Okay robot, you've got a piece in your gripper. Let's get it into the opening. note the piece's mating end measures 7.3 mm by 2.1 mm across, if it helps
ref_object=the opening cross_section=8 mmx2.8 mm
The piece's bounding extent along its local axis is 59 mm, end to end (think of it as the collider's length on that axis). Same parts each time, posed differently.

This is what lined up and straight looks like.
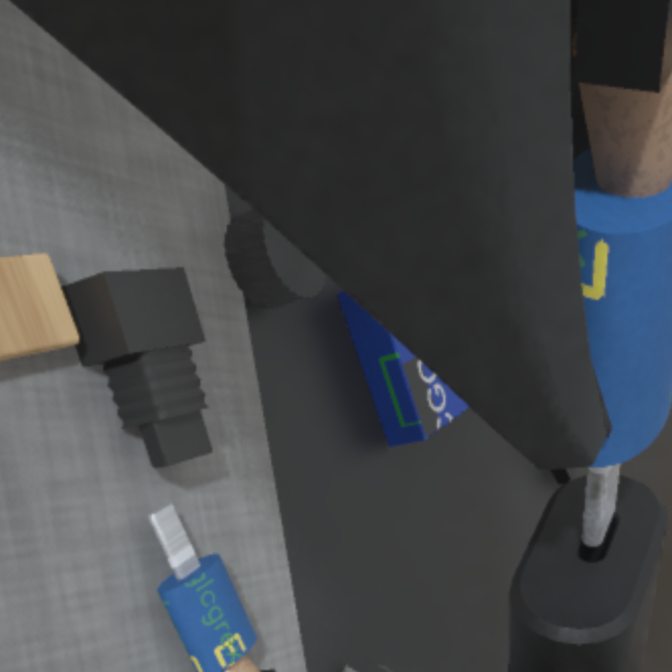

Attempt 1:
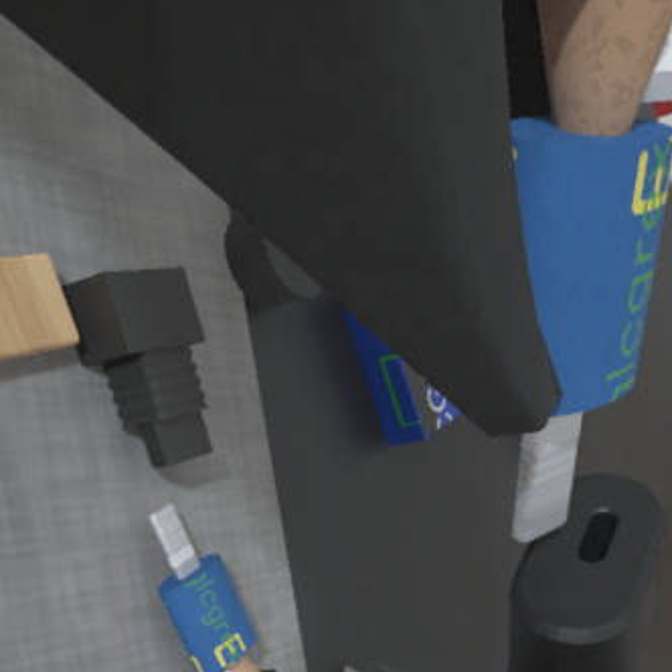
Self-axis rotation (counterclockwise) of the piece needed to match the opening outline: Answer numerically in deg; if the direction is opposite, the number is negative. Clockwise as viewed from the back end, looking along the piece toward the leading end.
+24.6
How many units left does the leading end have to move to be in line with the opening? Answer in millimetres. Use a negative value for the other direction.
-6.0
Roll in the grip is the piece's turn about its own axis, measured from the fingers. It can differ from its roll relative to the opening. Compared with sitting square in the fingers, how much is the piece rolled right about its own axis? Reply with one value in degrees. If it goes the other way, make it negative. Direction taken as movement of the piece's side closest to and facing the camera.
-26.7
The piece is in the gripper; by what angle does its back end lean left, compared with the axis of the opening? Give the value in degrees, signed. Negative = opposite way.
-3.8
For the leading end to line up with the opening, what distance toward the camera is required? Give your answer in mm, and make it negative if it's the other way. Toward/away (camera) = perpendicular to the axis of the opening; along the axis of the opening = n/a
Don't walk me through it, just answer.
-4.4

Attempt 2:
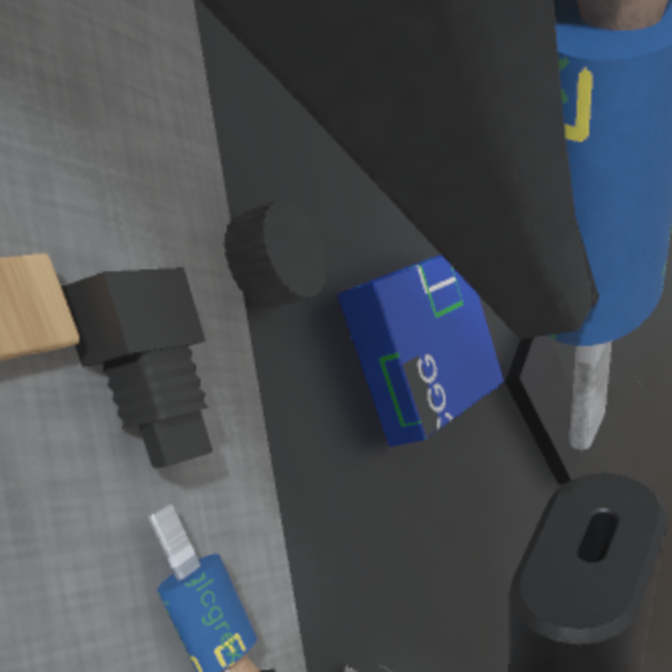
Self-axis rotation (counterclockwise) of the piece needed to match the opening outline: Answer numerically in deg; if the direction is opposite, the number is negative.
-0.1
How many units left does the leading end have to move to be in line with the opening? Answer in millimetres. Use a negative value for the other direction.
-2.0
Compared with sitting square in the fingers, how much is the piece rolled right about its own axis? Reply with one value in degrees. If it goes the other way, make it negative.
0.0
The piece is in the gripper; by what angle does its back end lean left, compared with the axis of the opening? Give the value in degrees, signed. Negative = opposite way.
0.0
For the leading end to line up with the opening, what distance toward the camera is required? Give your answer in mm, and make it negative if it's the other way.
+2.3

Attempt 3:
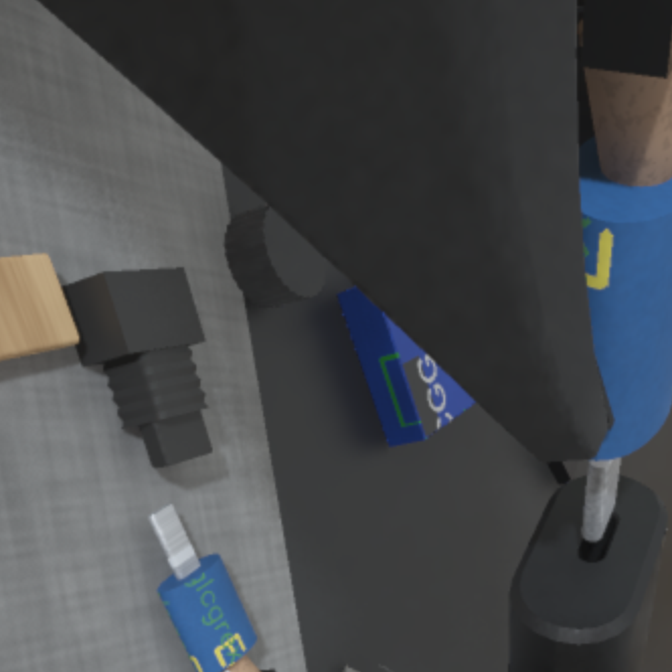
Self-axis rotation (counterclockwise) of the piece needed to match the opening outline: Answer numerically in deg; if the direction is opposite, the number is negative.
0.0
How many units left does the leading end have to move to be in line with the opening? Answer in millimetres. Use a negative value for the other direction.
-0.1
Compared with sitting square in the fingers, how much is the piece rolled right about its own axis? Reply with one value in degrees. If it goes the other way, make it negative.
0.0
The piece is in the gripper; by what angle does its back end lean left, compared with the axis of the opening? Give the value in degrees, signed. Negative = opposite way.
-0.5
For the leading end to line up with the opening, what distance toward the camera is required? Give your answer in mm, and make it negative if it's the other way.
-0.3

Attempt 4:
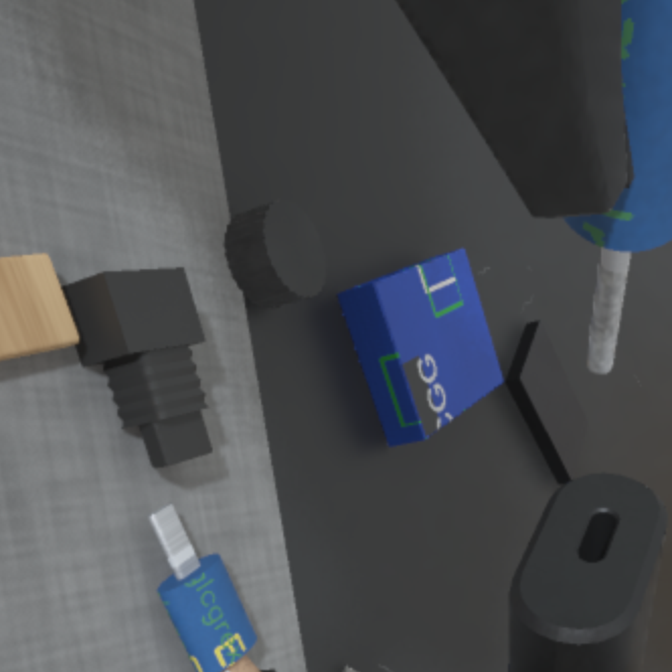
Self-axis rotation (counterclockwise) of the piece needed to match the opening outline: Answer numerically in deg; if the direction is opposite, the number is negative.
-12.9
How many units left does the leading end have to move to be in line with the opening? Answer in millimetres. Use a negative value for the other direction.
-1.4
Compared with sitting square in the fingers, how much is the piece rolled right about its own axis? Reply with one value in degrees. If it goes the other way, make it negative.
+13.0
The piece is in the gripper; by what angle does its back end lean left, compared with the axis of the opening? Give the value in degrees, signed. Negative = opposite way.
-2.8
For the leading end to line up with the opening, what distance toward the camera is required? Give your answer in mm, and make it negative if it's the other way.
-3.4

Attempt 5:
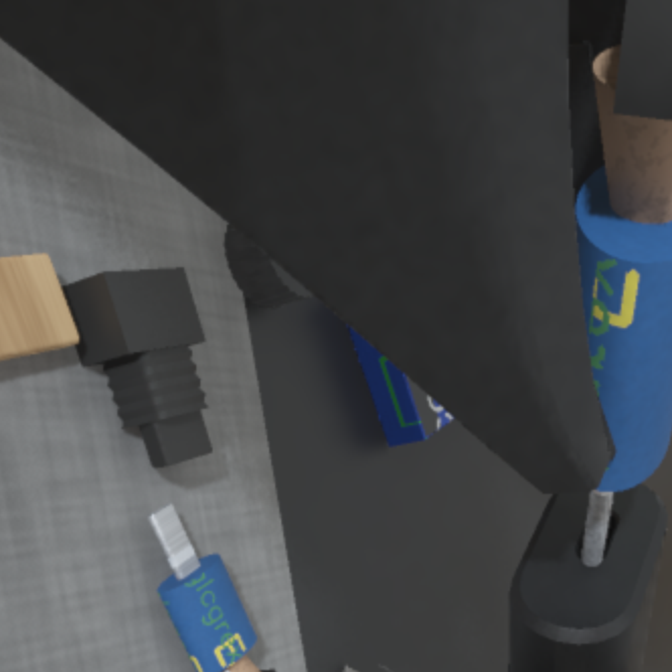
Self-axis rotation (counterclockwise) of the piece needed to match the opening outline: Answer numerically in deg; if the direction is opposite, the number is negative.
-7.7
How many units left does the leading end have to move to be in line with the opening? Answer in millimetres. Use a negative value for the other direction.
-0.2
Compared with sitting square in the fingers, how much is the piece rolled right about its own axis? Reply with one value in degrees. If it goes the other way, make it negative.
+7.7
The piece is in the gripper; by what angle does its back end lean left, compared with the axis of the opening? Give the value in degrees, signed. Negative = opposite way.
-2.2
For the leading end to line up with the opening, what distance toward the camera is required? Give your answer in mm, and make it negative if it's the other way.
-1.6

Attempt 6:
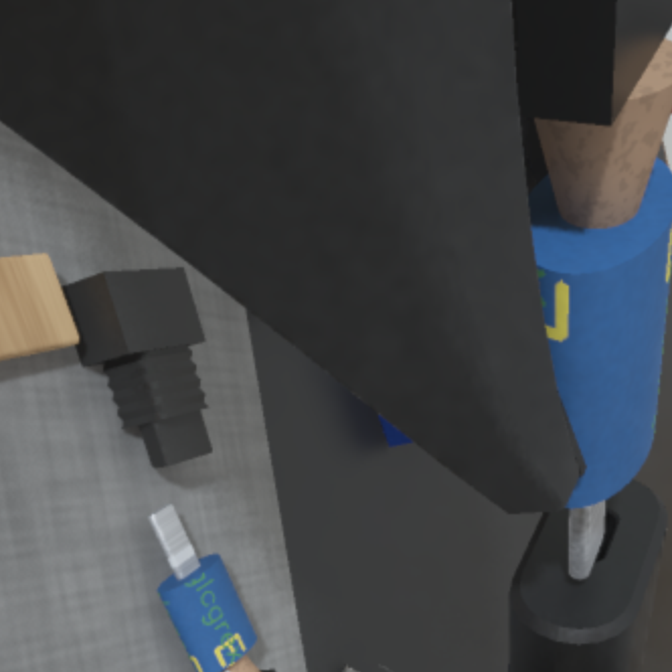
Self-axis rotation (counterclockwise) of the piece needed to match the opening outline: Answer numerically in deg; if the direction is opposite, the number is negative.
0.0
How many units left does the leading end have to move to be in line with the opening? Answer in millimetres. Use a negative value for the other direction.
-1.0
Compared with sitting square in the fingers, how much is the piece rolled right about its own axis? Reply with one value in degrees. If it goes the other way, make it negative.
0.0
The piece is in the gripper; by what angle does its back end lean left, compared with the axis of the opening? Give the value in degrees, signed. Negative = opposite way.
+2.1
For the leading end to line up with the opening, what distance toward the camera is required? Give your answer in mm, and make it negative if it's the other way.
-5.6
